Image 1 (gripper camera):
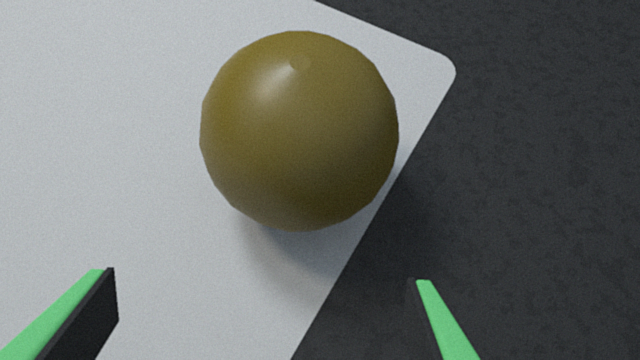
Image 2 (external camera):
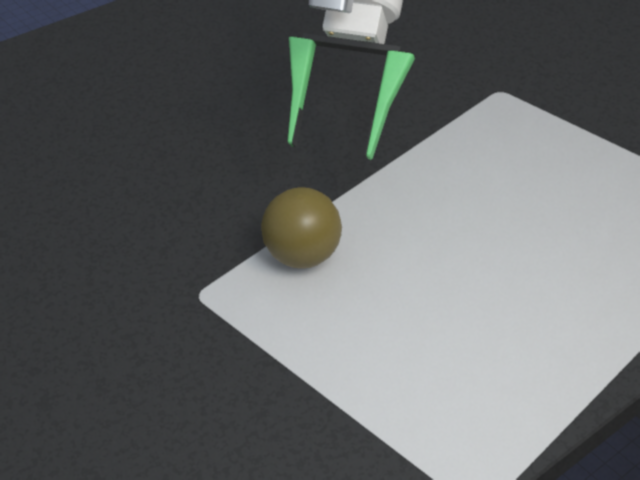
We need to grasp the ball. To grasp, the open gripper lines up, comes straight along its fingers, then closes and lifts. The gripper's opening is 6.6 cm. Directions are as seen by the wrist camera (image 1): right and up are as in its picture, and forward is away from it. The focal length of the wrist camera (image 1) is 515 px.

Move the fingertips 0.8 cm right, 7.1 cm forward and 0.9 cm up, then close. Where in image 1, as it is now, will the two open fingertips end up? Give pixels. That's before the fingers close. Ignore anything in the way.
(214, 227) and (393, 233)

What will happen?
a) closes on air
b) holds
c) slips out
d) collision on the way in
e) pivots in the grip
c
